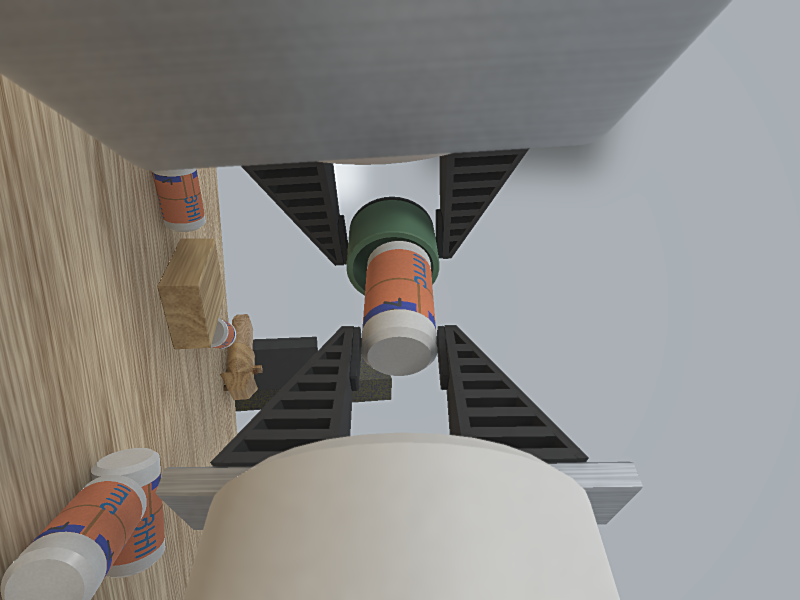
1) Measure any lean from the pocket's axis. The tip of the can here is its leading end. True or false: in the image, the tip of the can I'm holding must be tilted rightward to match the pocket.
False

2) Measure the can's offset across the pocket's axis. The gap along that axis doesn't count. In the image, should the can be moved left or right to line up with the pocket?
Left

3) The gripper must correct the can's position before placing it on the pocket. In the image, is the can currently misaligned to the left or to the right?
To the right

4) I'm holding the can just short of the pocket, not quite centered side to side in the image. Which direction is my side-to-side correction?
Leftward.

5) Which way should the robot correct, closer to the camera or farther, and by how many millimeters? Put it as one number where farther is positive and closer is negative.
+3.7 mm

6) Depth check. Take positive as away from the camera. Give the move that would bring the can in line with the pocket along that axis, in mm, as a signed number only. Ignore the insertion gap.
+3.7
